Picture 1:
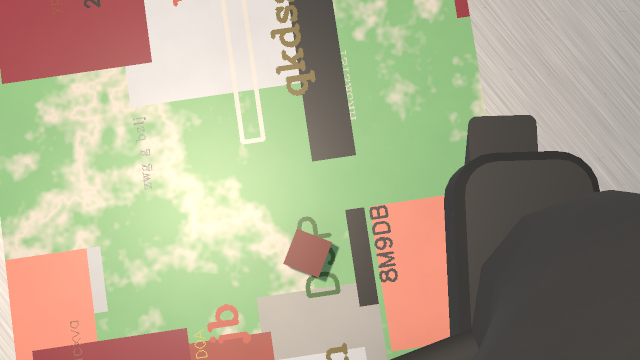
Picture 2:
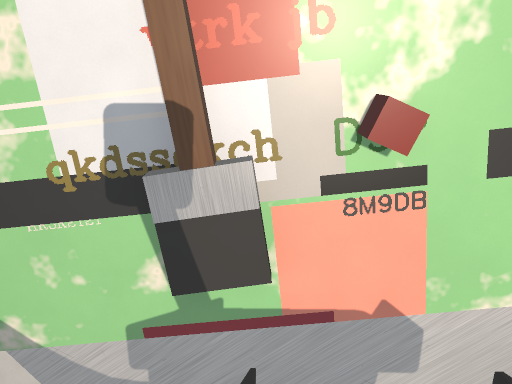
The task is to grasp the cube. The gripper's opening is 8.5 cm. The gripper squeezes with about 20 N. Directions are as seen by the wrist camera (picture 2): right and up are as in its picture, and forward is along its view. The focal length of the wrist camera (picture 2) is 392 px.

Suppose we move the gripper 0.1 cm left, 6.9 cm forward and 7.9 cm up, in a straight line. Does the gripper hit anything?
Yes
